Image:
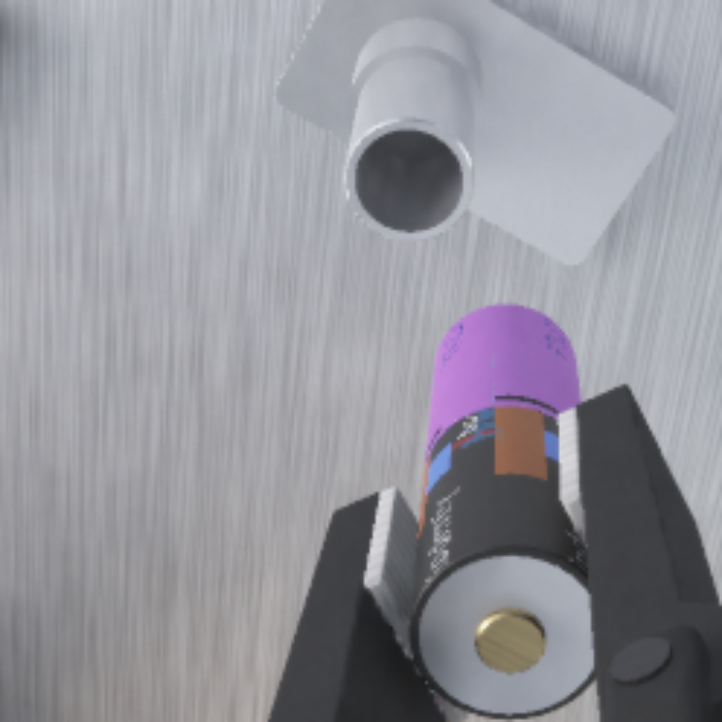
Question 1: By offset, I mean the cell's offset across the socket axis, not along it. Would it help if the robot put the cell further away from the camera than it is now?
Yes

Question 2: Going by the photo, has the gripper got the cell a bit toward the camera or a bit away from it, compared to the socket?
A bit toward the camera, 5.0 mm.

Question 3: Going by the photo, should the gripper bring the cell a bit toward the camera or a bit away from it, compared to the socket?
A bit away from the camera, 5.0 mm.

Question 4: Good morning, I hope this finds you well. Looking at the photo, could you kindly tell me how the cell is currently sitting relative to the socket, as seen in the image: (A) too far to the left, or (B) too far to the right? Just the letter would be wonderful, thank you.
B

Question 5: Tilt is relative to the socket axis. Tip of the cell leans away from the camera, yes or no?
Yes

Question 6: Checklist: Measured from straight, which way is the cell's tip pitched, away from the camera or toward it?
The tip is pitched 5° away from the camera.

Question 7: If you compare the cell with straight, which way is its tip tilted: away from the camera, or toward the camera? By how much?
Away from the camera, 5 degrees
